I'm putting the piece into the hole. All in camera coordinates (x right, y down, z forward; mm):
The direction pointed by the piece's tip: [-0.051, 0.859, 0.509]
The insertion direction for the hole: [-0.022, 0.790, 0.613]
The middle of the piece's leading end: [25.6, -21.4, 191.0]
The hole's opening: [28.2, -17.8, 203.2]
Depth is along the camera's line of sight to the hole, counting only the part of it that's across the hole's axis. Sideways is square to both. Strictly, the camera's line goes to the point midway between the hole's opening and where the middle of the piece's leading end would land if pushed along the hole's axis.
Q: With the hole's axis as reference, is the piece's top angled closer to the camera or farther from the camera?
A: Farther
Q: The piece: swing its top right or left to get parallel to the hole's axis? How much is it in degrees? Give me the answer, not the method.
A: 0°
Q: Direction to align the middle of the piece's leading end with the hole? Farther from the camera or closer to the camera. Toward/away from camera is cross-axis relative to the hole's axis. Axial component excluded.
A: Farther
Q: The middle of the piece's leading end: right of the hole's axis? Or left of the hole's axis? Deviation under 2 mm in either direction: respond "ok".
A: ok
